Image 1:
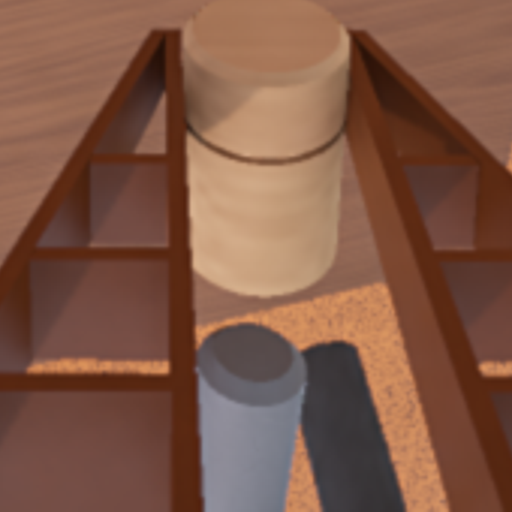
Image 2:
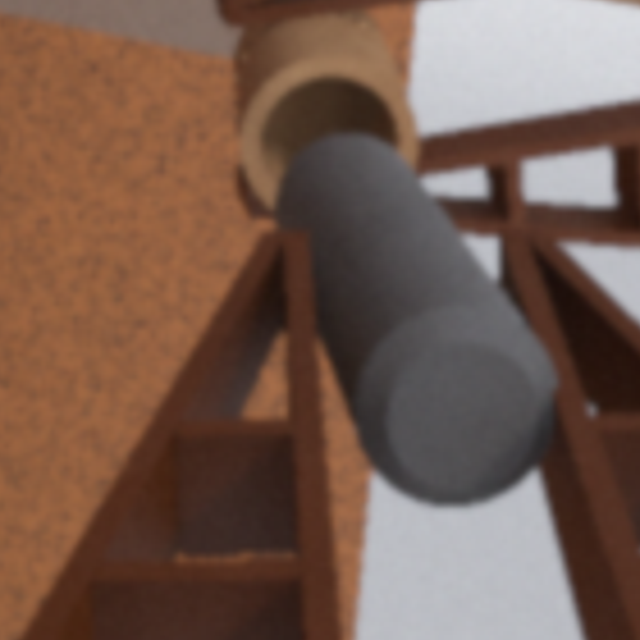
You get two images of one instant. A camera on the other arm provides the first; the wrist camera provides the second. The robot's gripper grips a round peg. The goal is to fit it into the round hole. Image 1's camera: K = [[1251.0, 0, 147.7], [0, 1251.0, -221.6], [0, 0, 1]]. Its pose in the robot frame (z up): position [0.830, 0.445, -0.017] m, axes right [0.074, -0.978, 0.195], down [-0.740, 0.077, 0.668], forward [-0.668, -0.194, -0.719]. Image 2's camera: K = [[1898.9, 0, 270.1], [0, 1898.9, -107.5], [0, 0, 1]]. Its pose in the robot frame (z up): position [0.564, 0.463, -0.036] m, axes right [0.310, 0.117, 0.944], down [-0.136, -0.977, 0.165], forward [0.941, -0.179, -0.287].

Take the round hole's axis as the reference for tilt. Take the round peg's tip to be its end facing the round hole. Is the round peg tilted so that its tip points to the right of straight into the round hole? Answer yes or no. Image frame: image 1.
yes
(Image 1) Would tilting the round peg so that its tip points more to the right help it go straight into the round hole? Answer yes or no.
no
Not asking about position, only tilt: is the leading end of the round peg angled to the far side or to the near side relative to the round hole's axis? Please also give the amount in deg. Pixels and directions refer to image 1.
Far side, 4.0°
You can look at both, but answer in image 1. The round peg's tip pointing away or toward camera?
away
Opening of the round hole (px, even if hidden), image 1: (258, 238)
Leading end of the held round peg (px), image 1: (253, 351)
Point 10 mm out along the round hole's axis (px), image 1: (255, 316)
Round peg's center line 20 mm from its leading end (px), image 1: (232, 500)
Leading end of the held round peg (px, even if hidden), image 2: (345, 201)
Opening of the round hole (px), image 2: (330, 142)
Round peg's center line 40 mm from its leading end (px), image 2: (443, 380)
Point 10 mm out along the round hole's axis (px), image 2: (340, 182)
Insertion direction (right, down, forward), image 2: [-0.05, -0.19, 0.98]
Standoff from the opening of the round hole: 15 mm
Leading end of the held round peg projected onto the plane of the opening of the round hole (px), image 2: (330, 142)
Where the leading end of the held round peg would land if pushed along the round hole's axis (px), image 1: (257, 238)
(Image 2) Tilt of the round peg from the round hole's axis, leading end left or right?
Left
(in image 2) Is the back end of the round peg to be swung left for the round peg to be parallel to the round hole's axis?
Yes
